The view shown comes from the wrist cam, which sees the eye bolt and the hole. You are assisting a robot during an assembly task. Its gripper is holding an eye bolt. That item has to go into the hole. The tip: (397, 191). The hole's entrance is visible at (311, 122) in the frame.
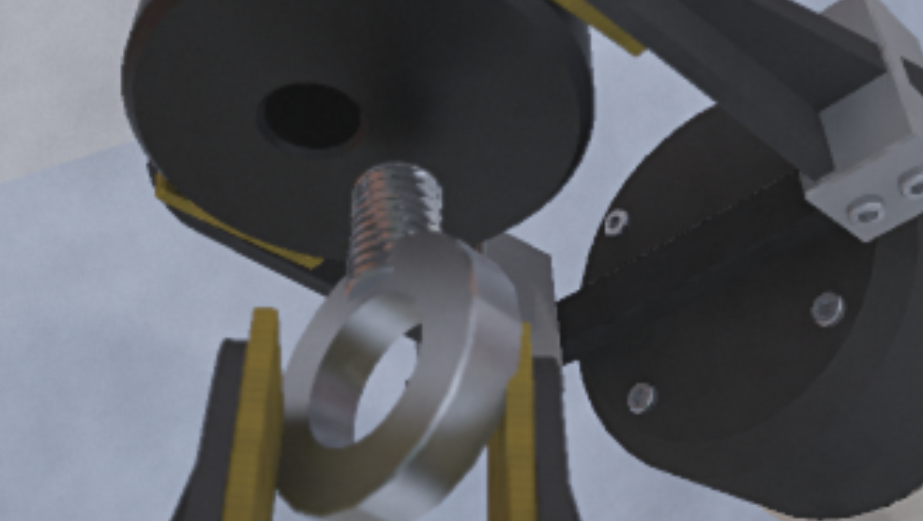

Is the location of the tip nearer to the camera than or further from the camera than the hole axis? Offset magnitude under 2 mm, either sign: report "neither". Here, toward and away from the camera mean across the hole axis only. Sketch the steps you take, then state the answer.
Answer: Tip at (397, 191), hole at (311, 122)
Gap along the axis ≈ 5.4 mm
Pushed straight in, it lands at (400, 155)
Its miss has a component of 23.2 px further from the camera
Scale that way ≈ 5.92 px/mm
Offset = 23.2 / 5.92 = 3.9 mm
Answer: Further
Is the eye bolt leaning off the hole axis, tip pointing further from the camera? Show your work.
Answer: If it were straight, the eye bolt would be seen about 50° from end-on
It's seen about 45° from end-on
Its rear end leans 50 - 45 = 5° nearer to the camera, so its tip points further from the camera
Answer: Yes
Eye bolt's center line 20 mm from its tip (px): (389, 332)
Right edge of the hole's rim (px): (359, 127)
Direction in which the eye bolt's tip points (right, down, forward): [0.04, -0.68, 0.73]
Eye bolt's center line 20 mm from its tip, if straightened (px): (386, 342)
